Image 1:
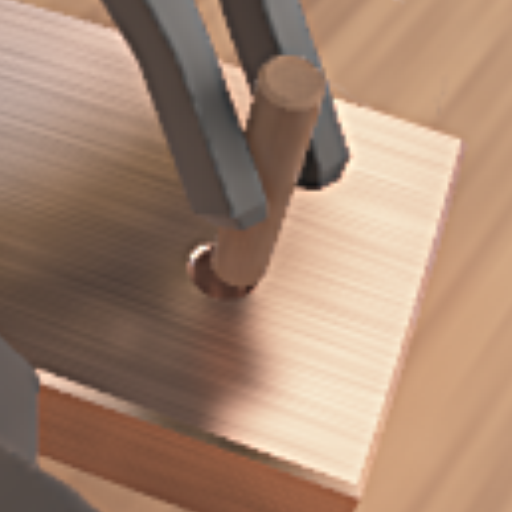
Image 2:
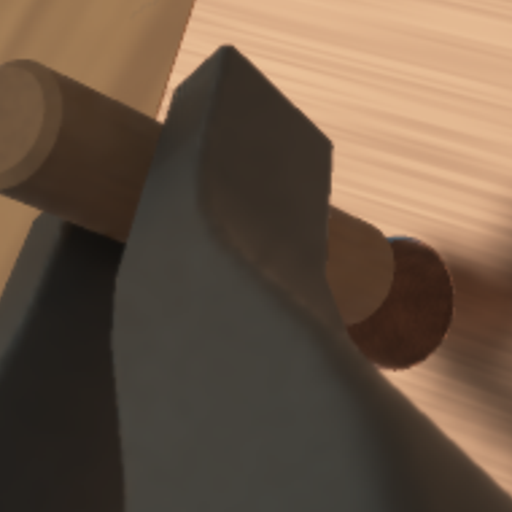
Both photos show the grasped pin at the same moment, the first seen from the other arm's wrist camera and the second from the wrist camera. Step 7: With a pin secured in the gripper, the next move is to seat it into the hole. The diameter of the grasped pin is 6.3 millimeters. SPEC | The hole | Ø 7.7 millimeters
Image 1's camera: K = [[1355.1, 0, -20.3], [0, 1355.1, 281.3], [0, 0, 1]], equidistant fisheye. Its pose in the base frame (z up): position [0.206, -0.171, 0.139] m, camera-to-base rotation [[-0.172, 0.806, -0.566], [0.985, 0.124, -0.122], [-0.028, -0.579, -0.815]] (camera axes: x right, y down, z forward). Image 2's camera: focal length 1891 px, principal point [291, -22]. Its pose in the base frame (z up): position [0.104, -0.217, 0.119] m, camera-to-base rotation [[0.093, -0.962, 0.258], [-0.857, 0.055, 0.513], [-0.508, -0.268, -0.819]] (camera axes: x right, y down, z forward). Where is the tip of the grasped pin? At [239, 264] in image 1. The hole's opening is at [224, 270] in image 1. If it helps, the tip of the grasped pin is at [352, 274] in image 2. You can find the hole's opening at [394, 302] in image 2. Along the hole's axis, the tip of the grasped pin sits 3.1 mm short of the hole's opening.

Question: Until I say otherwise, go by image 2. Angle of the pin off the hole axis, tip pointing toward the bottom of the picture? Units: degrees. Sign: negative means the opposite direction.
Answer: 4.0
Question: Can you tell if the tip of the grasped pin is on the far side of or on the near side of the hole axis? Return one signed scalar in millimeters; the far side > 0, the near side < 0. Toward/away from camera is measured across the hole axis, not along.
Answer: 1.5
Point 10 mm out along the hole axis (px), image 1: [235, 215]
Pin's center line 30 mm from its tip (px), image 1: [288, 94]
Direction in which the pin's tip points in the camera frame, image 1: [0.01, 0.51, 0.86]
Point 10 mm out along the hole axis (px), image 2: [311, 280]
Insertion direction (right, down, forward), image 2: [0.51, 0.27, 0.82]
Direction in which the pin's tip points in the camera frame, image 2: [0.53, 0.34, 0.78]
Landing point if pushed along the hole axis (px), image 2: [377, 281]
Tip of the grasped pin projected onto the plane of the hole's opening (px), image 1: [235, 281]
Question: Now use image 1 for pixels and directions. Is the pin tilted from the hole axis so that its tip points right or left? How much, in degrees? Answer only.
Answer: Left, 2.5°
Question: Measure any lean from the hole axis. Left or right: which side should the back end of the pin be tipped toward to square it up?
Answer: Left
